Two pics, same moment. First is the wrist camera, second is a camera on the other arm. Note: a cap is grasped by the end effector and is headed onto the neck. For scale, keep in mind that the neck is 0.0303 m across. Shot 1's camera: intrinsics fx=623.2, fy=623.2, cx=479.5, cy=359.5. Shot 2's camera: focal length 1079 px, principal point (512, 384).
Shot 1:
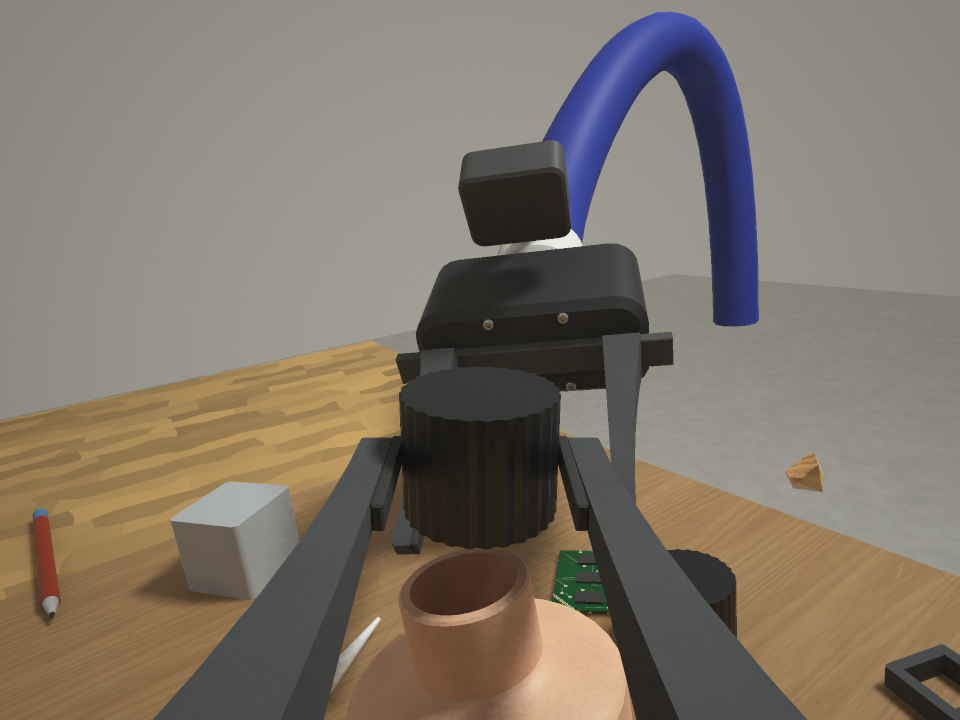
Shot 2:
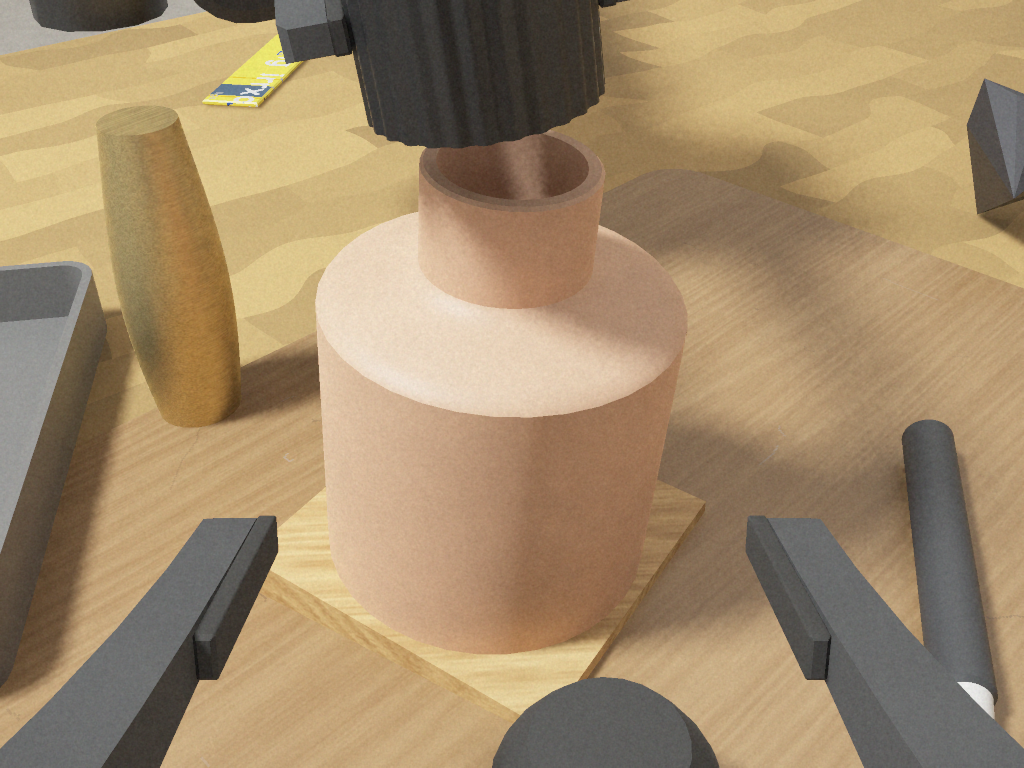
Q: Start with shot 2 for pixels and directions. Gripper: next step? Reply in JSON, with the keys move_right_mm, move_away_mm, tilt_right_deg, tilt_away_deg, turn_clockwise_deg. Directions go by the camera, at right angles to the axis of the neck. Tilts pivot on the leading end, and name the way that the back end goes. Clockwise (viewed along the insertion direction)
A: {"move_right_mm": 4.8, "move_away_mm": 8.5, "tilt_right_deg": 11, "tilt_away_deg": -3, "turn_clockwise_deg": 0}
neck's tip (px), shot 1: (463, 581)
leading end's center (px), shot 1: (479, 505)
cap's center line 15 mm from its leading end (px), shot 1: (479, 446)
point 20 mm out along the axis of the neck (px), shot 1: (446, 500)
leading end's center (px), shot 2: (485, 99)
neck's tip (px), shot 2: (512, 162)
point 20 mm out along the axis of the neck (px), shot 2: (521, 41)
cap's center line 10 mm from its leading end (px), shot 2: (475, 31)
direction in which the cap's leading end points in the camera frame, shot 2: [0.13, 0.81, 0.57]
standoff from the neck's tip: 14.1 mm
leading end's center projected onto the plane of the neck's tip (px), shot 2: (481, 185)
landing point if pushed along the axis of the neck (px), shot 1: (490, 560)
